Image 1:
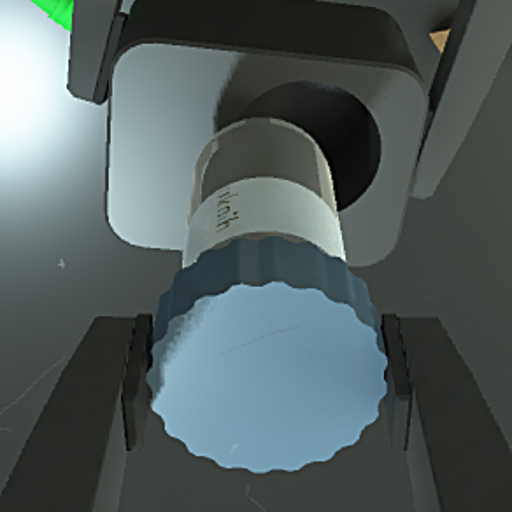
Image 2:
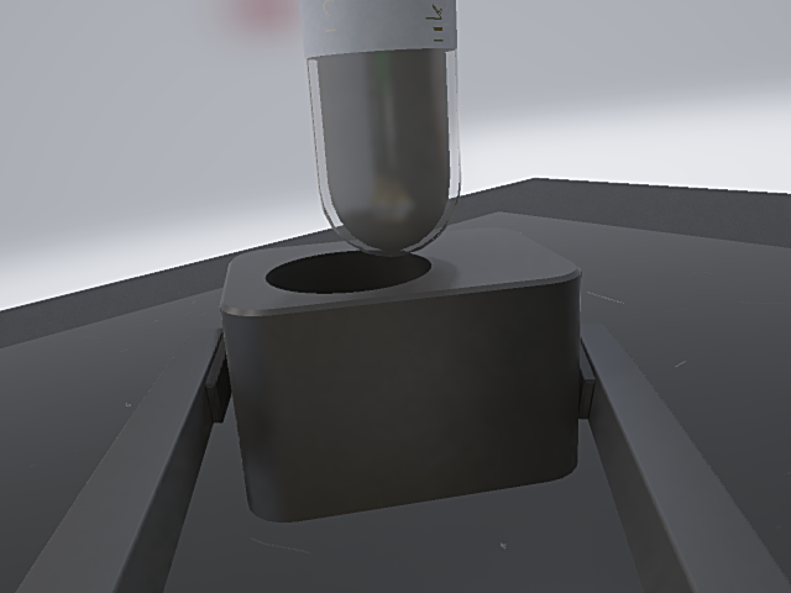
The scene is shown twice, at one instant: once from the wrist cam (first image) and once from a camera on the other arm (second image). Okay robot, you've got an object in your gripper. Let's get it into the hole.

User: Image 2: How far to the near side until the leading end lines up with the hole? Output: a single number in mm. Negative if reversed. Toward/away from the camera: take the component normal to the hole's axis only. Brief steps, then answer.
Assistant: Image 2: leading end at (393, 253), hole at (348, 269)
Image 1: leading end at (260, 158), hole at (305, 153)
Let g be the gap along the axis, d the offset away from image 2's camera, and s the offset to the right in image 2
s ≈ 7.0 mm
In image 2 it looks 1.9 mm out along the axis: 0.97 g + 0.25 d - 0.01 s = 1.9
In image 1 it looks -0.1 mm out along the axis: 0.42 g + 0.84 d - 0.33 s = -0.1
Solving: g = 1.6 mm, d = 1.9 mm
Answer: 1.9
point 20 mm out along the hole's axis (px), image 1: (312, 211)
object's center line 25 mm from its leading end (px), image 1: (263, 234)
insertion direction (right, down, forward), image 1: [-0.02, -0.53, 0.85]
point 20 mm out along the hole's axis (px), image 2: (337, 133)
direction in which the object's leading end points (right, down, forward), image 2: [0.06, 0.95, 0.29]
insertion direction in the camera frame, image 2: [0.06, 0.95, 0.29]
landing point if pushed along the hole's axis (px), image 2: (394, 263)
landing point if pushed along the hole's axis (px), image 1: (260, 154)
